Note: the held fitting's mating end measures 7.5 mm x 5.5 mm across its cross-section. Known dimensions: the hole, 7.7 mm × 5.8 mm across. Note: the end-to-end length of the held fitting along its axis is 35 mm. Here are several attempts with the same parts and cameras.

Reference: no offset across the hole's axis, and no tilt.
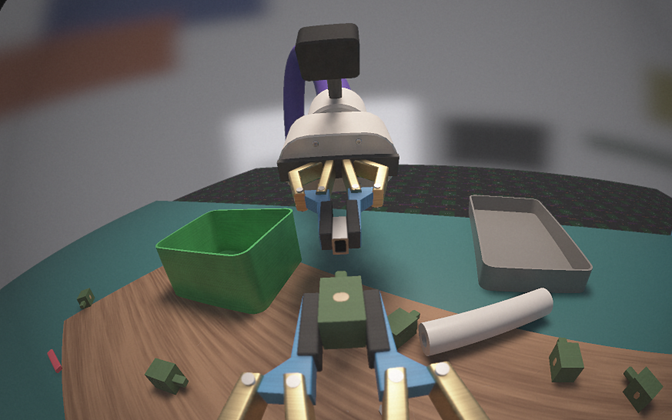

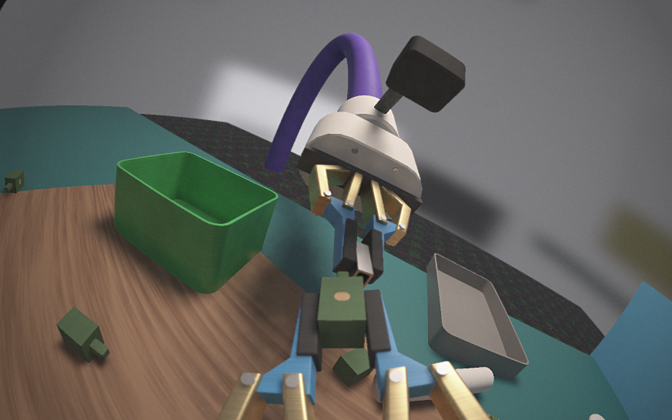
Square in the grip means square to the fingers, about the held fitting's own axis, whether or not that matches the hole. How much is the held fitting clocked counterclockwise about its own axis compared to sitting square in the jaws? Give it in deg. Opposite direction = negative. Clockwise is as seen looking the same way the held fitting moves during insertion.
-2

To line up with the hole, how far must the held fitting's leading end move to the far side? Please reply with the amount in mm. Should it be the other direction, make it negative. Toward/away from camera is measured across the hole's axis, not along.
4.6

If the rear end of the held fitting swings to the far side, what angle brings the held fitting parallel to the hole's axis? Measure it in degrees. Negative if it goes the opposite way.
1

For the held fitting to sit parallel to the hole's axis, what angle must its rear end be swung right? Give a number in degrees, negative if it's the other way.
2

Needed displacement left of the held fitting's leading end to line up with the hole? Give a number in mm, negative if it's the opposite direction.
-8.5
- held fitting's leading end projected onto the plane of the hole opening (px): [342, 273]
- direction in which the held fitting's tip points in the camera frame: [-0.05, -0.49, 0.87]
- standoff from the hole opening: 1.9 mm

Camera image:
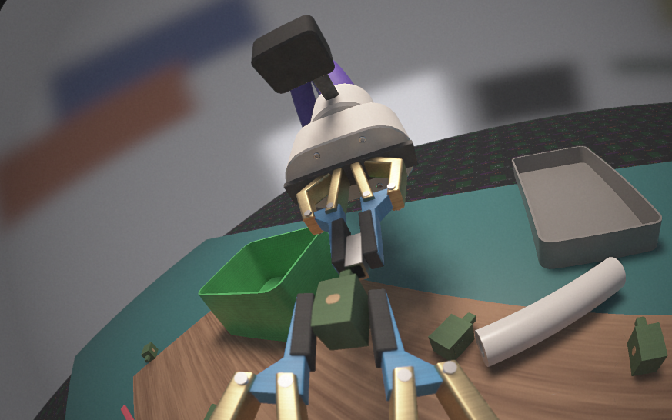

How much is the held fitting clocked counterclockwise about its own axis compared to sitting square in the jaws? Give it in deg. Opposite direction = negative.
21

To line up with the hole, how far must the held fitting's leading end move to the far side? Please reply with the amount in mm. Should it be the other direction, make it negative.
-1.4

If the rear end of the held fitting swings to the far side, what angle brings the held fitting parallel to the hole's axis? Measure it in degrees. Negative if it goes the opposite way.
-2

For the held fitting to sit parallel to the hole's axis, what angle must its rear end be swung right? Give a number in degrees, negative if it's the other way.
4

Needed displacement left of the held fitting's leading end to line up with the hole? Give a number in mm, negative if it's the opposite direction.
-4.1
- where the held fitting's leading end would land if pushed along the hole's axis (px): [348, 274]
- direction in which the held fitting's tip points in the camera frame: [0.07, -0.54, 0.84]
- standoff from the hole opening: 0.3 mm

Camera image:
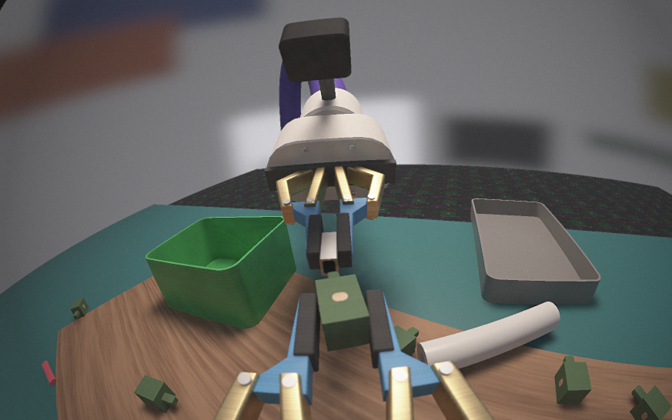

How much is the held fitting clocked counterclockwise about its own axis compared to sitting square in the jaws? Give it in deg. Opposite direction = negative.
0

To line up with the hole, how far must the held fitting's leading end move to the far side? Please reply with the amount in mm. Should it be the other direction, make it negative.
0.3

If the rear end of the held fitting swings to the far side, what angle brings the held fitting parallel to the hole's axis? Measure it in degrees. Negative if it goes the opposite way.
1

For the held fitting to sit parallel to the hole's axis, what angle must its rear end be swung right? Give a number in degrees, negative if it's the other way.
-9

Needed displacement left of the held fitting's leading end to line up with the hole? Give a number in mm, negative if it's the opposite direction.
2.0
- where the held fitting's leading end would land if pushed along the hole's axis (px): [333, 267]
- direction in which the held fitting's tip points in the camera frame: [-0.23, -0.48, 0.84]
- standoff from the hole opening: 7.3 mm

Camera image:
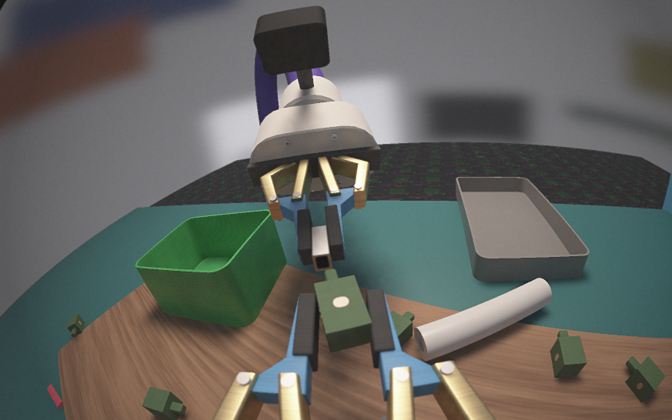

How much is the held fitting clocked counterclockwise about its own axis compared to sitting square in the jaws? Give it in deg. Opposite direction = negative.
-1

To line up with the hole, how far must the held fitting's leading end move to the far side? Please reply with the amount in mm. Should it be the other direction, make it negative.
1.2

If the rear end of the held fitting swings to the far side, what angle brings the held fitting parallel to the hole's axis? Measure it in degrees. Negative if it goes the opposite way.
-5

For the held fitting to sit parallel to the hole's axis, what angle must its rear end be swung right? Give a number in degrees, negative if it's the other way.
-7

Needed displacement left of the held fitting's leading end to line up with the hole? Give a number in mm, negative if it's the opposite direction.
3.2
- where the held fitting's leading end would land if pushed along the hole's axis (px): [328, 260]
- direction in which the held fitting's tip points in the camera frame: [-0.29, -0.61, 0.74]
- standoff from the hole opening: 9.4 mm

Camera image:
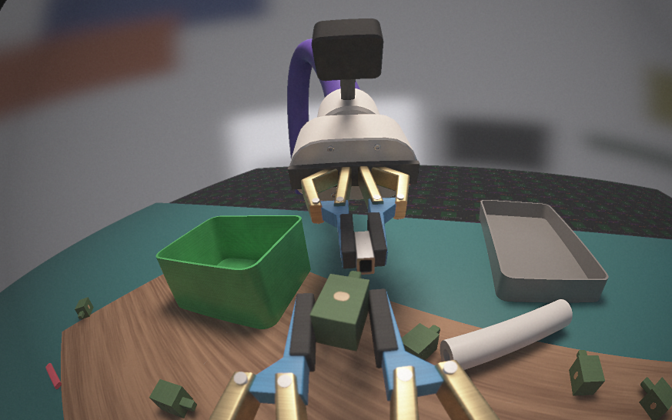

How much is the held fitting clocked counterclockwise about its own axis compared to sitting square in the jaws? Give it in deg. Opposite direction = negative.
0

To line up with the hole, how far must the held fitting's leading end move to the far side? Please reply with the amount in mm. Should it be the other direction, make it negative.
1.2

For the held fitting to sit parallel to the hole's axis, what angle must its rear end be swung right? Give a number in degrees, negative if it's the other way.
18

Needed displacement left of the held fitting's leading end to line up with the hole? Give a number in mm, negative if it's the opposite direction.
-5.1
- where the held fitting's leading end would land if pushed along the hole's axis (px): [355, 265]
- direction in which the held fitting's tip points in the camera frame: [0.23, -0.49, 0.84]
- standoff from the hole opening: 7.9 mm
